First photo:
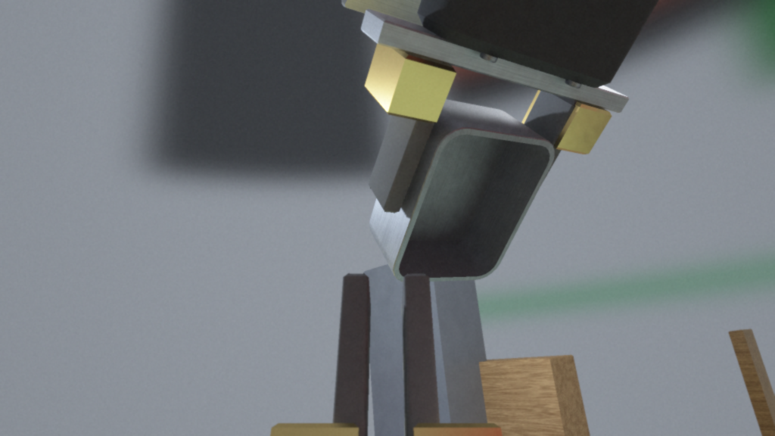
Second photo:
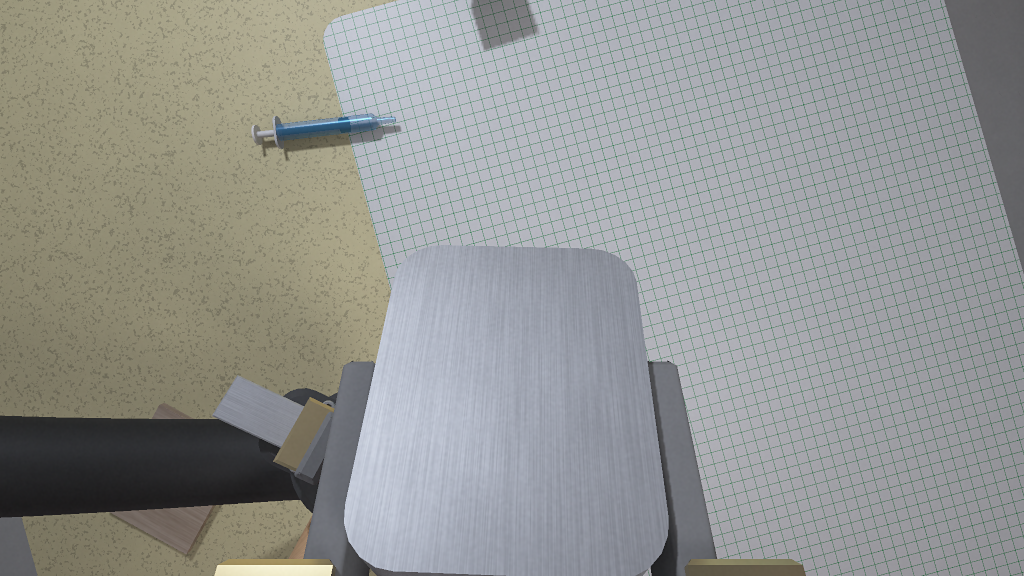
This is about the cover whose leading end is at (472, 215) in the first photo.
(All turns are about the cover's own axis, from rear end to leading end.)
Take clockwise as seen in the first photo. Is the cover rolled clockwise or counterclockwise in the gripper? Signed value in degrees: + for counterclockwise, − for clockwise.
+2
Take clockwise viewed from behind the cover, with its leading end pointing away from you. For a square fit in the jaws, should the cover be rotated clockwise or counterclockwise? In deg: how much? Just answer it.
2° counterclockwise
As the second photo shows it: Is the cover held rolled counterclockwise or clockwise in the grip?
Clockwise
